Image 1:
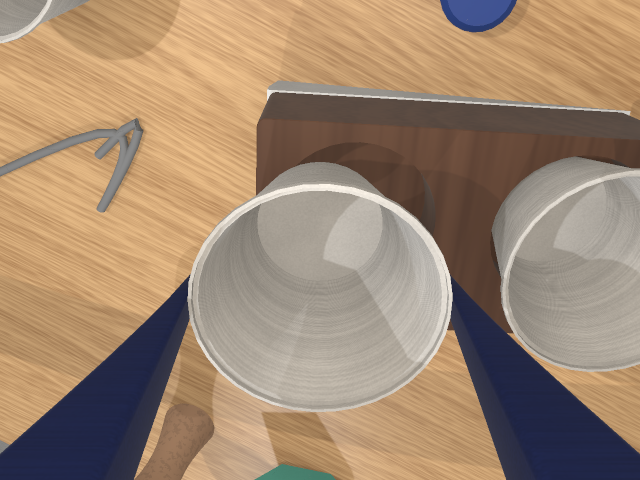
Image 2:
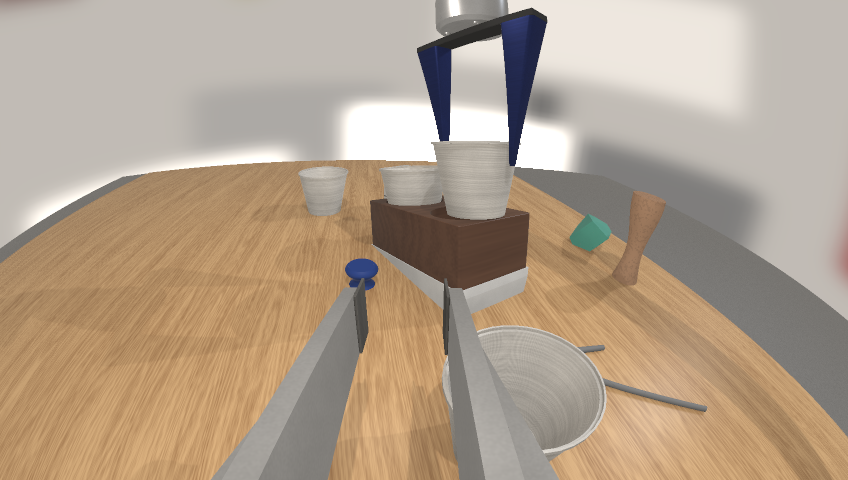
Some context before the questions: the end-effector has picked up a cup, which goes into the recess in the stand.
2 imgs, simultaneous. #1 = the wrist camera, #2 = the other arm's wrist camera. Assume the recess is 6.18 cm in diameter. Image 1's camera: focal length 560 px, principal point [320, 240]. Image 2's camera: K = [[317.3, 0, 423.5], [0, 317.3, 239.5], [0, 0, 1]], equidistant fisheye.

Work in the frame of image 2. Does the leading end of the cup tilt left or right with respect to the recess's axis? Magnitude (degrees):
0°
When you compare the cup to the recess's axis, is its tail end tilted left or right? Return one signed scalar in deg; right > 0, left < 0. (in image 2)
0
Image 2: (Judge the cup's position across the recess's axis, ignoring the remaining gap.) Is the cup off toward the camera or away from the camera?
toward the camera
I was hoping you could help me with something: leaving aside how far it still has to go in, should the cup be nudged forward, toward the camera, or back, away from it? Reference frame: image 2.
back
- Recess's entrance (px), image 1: [353, 222]
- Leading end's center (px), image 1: [320, 224]
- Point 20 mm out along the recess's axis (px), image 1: [356, 245]
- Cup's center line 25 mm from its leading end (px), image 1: [320, 254]
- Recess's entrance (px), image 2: [465, 212]
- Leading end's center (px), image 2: [475, 213]
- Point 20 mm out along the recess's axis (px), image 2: [465, 189]
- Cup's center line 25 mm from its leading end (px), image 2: [476, 183]
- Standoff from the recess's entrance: 1.1 mm
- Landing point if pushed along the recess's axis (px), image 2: [475, 214]
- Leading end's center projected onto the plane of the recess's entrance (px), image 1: [320, 223]
